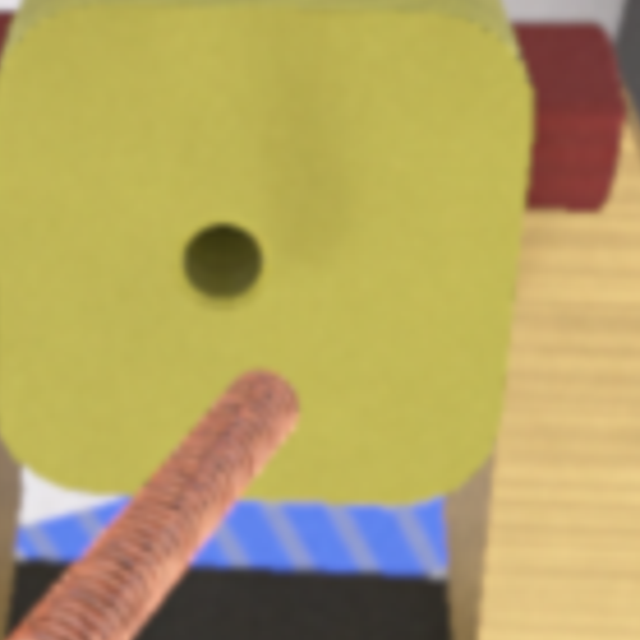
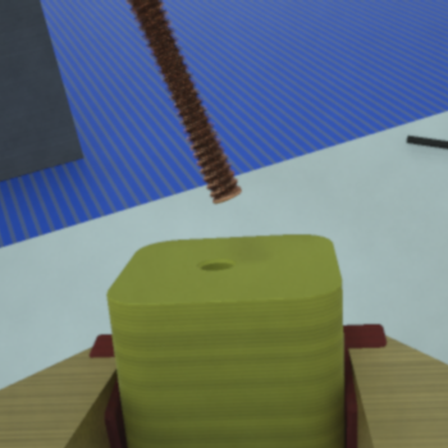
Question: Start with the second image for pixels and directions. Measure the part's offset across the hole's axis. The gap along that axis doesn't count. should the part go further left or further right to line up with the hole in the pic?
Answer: further left
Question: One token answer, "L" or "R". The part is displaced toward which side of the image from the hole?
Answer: R
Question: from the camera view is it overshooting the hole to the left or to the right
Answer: to the right
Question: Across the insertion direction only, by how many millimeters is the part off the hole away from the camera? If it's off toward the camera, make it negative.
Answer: -4.0 mm
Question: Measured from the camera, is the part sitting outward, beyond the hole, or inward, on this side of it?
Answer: Inward
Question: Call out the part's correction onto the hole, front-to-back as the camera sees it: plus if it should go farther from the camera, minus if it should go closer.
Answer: +4.0 mm
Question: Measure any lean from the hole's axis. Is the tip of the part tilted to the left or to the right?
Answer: The tip is tilted to the right.
